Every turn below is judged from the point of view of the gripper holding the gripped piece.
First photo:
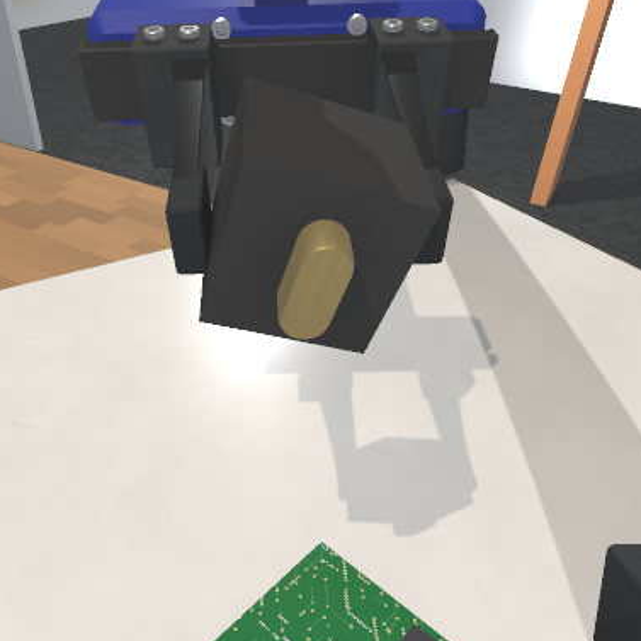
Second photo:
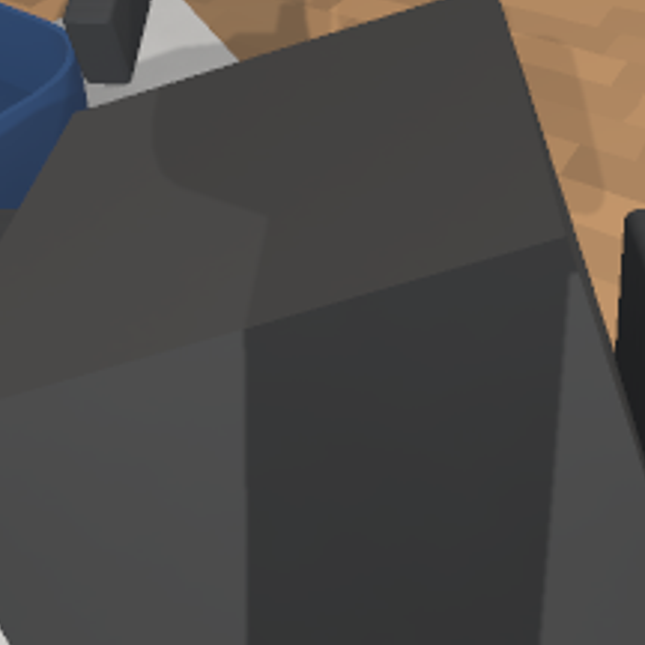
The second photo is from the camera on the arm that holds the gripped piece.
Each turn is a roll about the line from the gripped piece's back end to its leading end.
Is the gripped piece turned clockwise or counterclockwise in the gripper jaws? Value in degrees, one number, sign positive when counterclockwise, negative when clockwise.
+18
